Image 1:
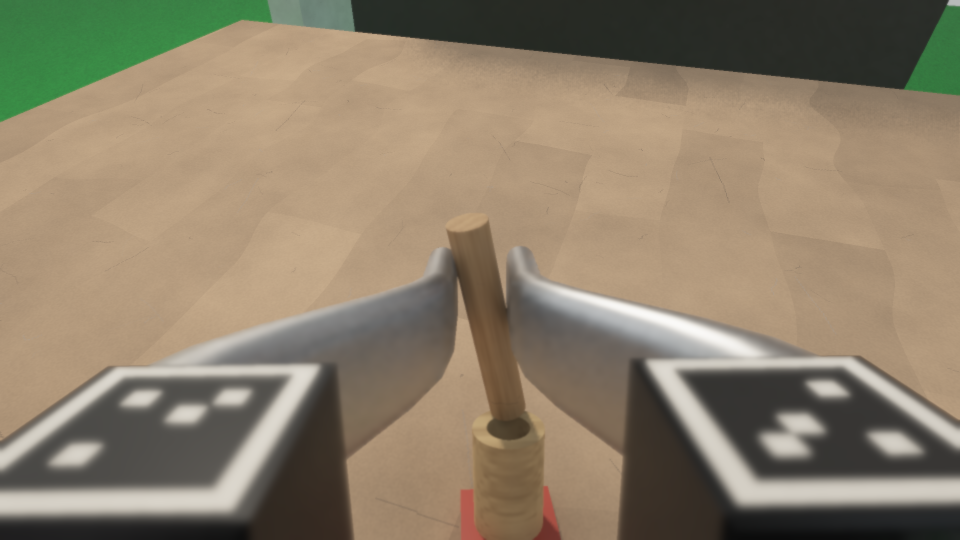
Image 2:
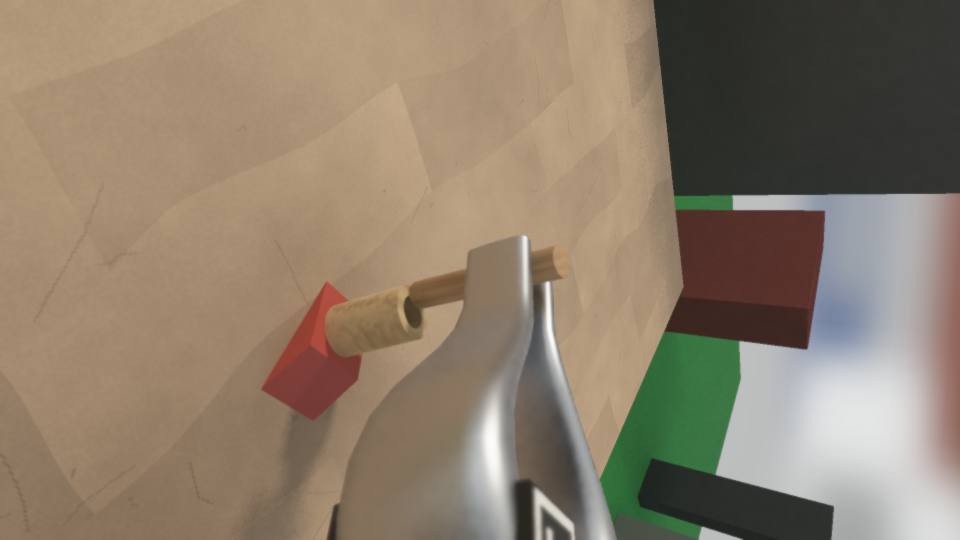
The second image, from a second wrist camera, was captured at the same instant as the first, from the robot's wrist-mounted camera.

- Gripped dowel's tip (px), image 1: (507, 407)
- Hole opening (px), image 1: (508, 427)
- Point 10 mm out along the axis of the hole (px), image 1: (508, 384)
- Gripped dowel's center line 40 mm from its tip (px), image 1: (471, 244)
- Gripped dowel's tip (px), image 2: (419, 295)
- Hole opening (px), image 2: (412, 312)
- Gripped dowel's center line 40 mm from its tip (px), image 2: (544, 265)
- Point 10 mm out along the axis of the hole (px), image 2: (445, 303)
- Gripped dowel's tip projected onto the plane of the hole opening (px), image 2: (415, 296)
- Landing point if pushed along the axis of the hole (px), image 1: (507, 412)
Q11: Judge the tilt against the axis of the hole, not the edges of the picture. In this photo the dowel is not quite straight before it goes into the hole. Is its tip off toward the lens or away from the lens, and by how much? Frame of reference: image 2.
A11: Away from the lens, 15°
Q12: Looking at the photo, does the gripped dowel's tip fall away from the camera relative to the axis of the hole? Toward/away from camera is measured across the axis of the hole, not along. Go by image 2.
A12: Yes
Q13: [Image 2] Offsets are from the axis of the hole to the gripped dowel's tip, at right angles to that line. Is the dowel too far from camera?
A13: Yes
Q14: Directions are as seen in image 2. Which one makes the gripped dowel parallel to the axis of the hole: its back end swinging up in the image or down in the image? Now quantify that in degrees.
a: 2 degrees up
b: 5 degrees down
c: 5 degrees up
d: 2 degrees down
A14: a
